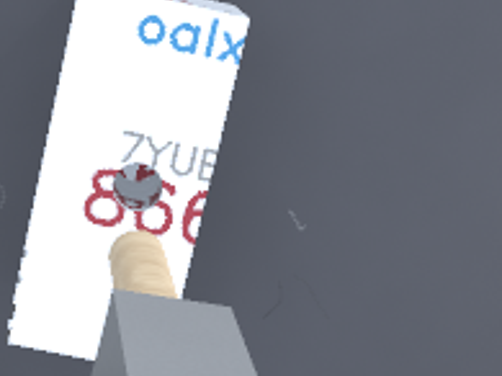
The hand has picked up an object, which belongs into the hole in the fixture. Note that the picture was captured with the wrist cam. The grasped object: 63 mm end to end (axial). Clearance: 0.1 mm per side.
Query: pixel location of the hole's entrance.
[137, 187]
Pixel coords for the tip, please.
[136, 254]
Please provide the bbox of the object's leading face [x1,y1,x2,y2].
[111, 231, 160, 276]
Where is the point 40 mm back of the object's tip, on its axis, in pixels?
[160, 360]
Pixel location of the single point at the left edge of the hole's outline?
[112, 187]
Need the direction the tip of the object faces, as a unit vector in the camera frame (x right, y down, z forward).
[-0.13, -0.35, 0.93]
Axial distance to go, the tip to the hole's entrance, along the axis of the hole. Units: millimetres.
Hard to tell from nearly end-on: probably 18 to 42 mm. A side view would settle it.
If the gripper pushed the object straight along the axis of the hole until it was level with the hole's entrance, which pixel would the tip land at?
[136, 213]
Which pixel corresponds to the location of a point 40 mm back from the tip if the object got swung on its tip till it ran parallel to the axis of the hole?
[136, 332]
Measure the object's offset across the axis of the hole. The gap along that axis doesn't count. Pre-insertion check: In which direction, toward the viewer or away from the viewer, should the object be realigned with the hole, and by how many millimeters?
Toward the viewer, 6 mm
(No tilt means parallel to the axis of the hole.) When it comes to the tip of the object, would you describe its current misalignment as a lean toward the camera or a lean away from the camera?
Toward
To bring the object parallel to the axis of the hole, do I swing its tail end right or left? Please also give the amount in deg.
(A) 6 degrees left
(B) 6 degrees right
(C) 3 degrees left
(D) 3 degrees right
A
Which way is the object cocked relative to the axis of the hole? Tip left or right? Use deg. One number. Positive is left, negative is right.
+6
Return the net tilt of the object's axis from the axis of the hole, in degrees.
9 degrees
